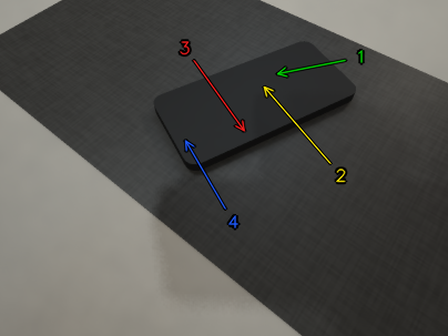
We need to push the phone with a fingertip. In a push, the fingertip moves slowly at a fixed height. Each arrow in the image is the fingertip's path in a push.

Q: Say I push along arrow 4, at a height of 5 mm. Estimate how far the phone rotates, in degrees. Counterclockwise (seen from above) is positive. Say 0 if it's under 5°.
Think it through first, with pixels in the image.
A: The push goes from (225, 208) to (185, 141).
In the image, it goes mostly up.
The center of mass is at (255, 98).
The push's line passes left of the center of mass.
Pushing up, left of the center of mass, turns it clockwise.
Answer: -17
